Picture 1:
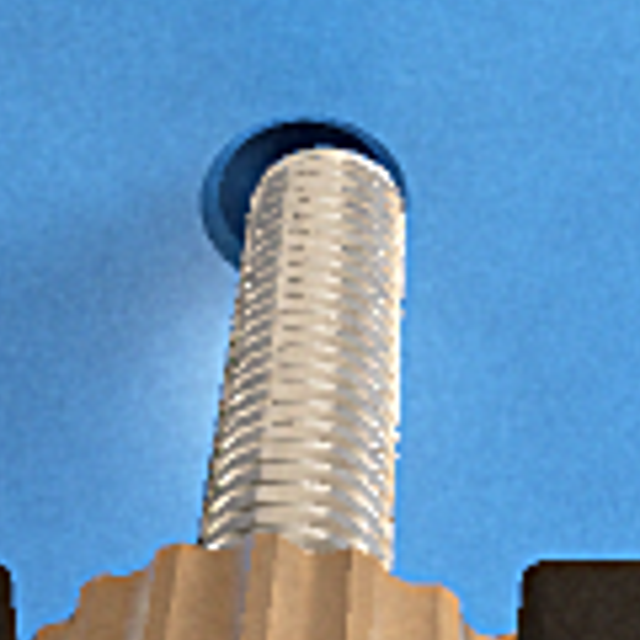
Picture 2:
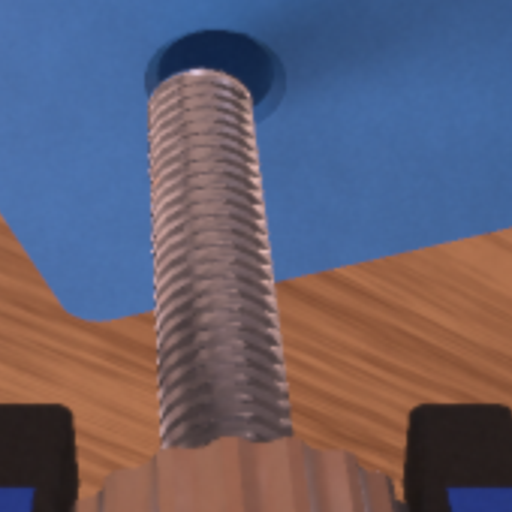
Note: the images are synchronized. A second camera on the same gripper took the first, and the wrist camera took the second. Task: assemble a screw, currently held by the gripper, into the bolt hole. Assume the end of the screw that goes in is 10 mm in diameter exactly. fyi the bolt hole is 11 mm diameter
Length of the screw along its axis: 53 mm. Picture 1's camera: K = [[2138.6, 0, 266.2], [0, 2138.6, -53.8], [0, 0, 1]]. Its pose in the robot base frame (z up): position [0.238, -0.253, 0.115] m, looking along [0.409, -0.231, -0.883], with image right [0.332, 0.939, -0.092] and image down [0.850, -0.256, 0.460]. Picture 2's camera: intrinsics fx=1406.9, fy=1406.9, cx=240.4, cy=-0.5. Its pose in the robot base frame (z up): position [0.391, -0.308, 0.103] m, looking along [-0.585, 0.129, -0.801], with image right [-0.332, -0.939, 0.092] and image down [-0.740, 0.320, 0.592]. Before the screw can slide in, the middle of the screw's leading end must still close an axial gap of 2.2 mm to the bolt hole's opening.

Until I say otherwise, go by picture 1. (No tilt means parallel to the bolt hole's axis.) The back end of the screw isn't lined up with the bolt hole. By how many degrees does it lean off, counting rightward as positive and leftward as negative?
-5°
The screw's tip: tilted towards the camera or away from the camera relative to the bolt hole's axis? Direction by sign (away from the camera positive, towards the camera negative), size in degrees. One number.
0
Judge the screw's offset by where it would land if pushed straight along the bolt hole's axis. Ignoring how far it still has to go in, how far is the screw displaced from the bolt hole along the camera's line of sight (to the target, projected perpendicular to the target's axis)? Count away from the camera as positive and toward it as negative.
-0.8 mm
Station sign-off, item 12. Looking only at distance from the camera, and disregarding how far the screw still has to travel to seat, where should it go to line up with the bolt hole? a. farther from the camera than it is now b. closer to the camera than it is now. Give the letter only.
a
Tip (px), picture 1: (327, 210)
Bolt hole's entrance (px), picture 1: (303, 204)
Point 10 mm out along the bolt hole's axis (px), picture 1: (306, 294)
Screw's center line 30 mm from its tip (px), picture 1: (295, 534)
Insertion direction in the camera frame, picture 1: [0.00, -0.43, 0.90]
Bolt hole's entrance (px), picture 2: (215, 82)
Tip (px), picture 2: (199, 105)
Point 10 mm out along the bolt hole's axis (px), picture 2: (213, 158)
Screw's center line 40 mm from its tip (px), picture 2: (231, 490)
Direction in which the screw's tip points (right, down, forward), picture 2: [-0.08, -0.62, 0.78]
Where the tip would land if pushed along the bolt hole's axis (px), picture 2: (199, 89)
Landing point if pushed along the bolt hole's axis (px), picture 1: (326, 192)
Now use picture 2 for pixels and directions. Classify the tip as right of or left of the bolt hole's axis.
Left
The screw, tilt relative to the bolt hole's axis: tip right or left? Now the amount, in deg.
Left, 5 deg
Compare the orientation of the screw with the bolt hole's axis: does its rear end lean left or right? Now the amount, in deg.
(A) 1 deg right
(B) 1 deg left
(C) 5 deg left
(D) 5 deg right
D
